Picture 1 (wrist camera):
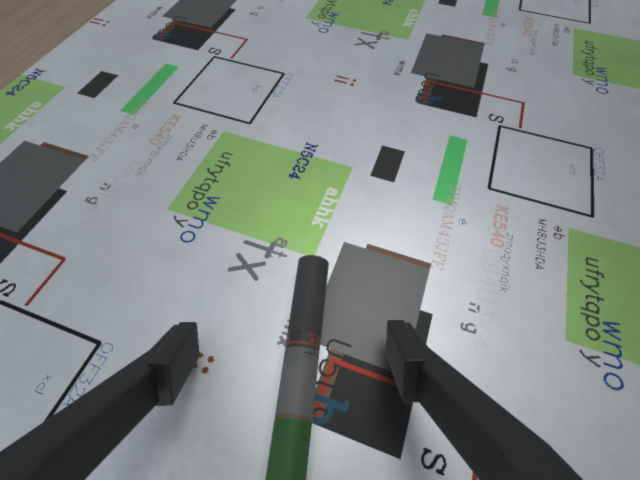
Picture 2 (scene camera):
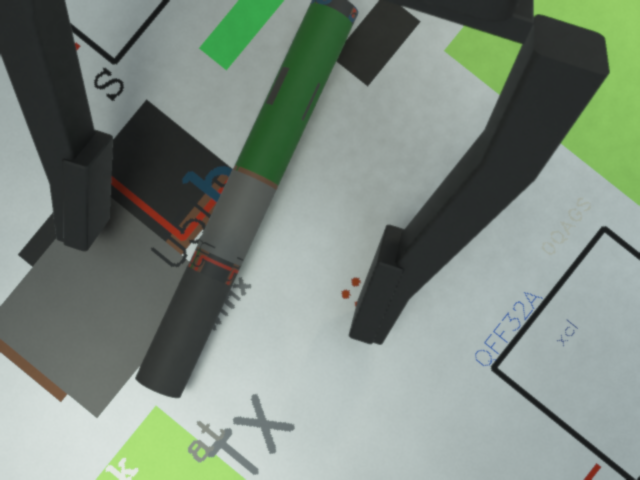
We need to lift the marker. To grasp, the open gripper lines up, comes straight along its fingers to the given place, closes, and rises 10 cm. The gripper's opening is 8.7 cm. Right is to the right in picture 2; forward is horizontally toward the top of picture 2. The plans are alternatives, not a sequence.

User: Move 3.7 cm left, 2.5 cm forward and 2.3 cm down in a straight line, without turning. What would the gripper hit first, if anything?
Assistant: The table

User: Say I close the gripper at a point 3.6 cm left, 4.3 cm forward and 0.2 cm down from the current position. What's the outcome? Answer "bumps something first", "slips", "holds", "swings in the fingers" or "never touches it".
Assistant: bumps something first

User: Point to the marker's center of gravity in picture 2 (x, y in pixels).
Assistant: [248, 193]

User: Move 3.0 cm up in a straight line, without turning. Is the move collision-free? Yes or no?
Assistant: Yes

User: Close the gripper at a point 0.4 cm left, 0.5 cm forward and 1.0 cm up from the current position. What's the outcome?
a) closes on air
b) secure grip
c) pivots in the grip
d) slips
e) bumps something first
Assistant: d

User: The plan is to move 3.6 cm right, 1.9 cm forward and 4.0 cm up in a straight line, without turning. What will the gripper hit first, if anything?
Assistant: Nothing

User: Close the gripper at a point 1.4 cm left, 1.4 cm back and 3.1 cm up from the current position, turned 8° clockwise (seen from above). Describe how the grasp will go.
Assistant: The fingers miss it, and close on air.

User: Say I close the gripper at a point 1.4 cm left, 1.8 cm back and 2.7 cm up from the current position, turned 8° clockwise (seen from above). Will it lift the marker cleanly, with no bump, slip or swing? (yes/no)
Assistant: no

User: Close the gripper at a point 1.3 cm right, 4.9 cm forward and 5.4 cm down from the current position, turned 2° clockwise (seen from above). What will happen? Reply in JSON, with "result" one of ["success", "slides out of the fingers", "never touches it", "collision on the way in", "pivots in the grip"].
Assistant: {"result": "collision on the way in"}
